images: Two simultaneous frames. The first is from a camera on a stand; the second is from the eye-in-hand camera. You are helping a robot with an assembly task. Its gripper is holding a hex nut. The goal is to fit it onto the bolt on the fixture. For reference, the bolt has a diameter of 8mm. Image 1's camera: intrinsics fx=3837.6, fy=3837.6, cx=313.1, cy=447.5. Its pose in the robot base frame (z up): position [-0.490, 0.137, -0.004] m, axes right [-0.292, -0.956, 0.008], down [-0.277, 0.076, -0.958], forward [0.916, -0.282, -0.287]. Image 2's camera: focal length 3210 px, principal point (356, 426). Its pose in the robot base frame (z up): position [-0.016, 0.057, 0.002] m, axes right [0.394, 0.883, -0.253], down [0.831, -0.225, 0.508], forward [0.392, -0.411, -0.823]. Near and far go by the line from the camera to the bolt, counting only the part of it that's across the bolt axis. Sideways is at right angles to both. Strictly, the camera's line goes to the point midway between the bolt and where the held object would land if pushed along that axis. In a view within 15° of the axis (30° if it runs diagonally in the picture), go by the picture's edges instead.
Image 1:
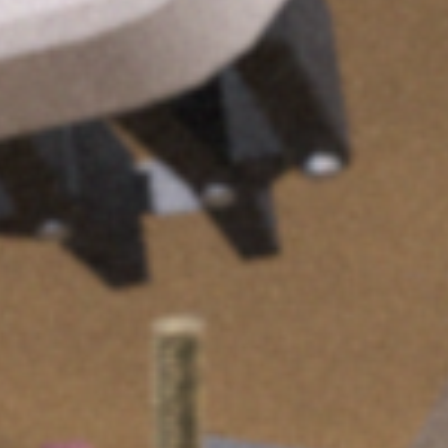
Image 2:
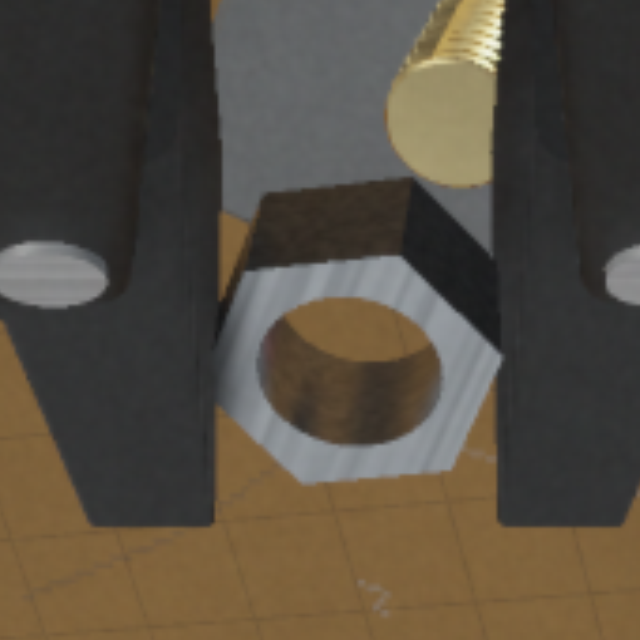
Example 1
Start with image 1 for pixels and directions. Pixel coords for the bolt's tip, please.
(178, 324)
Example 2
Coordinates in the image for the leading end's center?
(181, 208)
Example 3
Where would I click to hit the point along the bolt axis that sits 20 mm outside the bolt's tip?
(178, 191)
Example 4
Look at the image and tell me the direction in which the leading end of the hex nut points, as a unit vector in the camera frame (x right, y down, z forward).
[0.12, 0.98, 0.16]
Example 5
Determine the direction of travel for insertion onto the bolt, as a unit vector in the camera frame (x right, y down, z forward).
[-0.01, 0.96, 0.29]
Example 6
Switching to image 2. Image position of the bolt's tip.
(453, 125)
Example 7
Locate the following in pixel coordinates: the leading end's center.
(364, 289)
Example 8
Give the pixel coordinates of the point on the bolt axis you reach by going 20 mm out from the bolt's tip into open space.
(358, 304)
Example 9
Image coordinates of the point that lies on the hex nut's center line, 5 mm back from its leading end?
(353, 350)
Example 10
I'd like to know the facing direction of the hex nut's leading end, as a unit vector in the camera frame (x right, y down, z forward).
[0.11, -0.62, 0.78]
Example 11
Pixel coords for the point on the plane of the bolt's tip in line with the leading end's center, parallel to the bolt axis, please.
(446, 136)
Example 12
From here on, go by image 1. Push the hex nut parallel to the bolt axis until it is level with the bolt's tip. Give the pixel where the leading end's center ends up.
(181, 323)
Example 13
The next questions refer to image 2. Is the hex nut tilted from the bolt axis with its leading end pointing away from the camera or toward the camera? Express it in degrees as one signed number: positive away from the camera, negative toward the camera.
-3
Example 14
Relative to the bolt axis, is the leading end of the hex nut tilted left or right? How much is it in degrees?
10° left
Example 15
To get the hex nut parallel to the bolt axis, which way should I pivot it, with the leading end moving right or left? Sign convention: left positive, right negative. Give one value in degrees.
-10
